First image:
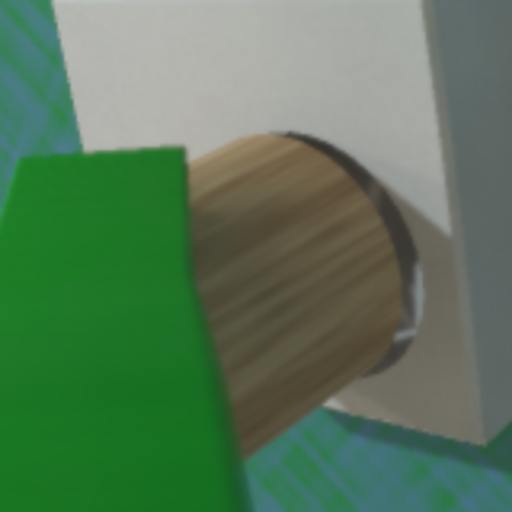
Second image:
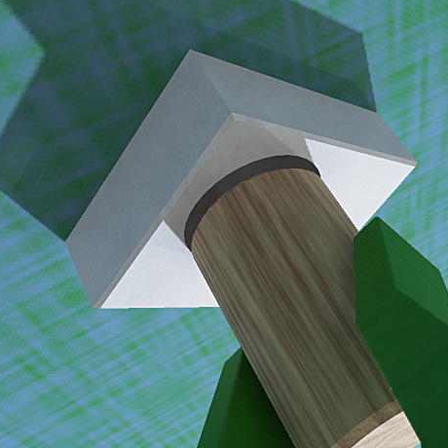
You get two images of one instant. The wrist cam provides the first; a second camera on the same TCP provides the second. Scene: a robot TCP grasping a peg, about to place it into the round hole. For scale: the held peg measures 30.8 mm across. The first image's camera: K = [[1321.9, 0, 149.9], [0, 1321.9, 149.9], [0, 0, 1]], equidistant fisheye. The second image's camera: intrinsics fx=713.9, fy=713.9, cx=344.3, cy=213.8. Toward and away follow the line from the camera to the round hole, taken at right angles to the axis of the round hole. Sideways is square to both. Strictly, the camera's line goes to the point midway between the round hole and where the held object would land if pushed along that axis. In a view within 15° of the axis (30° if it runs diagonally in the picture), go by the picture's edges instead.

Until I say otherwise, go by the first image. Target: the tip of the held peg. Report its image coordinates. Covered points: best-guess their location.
[300, 255]
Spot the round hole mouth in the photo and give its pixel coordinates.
[312, 258]
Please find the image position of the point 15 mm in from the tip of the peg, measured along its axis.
[215, 307]
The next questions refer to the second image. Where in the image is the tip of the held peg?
[258, 217]
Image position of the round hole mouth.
[255, 211]
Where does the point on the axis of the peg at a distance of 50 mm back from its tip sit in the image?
[386, 425]
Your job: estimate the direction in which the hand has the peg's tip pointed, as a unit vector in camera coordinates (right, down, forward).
[-0.50, -0.71, 0.49]
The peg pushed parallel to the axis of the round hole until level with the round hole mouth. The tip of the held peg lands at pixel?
[255, 214]
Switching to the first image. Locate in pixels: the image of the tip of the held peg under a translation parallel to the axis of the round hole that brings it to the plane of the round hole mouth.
[306, 252]
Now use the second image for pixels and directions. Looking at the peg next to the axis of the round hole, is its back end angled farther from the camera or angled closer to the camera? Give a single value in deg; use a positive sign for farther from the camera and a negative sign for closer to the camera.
0.0
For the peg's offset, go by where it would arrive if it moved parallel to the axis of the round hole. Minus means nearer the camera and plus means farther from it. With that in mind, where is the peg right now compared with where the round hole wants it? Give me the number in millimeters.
+1.0 mm
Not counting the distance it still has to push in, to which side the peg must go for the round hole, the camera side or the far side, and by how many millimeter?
To the camera side, 1.0 mm.
